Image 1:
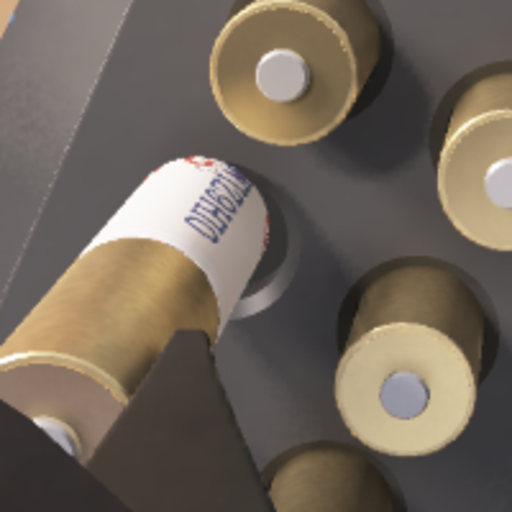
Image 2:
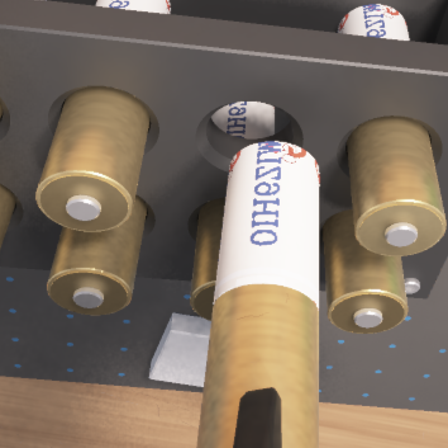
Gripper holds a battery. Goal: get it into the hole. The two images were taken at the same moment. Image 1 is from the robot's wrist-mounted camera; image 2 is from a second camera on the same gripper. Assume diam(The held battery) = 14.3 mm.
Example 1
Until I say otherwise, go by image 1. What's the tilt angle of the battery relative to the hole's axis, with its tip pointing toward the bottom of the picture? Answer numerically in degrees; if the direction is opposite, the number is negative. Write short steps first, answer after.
Tip at [200, 222]
30 mm back along its center line: [122, 336]
If it were straight, that would be at [123, 324]
The difference has a component of 12.7 px toward the bottom of the picture
At about 11.27 px/mm, that's 12.7 / 11.27 = 1.1 mm
Its back end leans asin(1.1 / 30) = 2° that way, so its tip points toward the top of the picture
Final answer: -2

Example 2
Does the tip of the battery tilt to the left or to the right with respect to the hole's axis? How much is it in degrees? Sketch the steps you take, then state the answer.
Tip at [200, 222]
30 mm back along its center line: [122, 336]
If it were straight, that would be at [123, 324]
The difference has a component of 0.8 px to the left
At about 11.82 px/mm, that's 0.8 / 11.82 = 0.1 mm
Its back end leans asin(0.1 / 30) = 0° that way
Final answer: 0 degrees

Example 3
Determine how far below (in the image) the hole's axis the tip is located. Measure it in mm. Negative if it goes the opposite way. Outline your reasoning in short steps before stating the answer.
Tip at [200, 222], hole at [218, 241]
Gap along the axis ≈ 7.9 mm
Pushed straight in, it lands at [216, 202]
Its miss has a component of 39.4 px toward the top of the picture
Scale that way ≈ 8.84 px/mm
Offset = 39.4 / 8.84 = 4.5 mm
Final answer: -4.5

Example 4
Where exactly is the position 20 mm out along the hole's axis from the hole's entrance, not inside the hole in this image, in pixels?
[174, 303]

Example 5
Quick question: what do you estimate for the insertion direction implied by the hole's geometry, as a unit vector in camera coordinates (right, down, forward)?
[0.02, -0.21, 0.98]

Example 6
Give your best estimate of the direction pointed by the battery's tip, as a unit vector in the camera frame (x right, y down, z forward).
[0.02, -0.24, 0.97]

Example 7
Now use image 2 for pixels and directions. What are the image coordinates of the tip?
[274, 170]

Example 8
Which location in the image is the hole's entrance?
[249, 140]

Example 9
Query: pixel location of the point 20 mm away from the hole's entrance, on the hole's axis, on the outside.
[245, 238]

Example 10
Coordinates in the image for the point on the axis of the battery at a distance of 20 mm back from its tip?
[267, 280]

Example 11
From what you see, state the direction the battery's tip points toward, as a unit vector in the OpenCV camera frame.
[0.03, -0.66, 0.75]

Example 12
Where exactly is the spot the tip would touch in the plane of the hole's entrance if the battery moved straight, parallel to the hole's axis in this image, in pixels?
[274, 134]
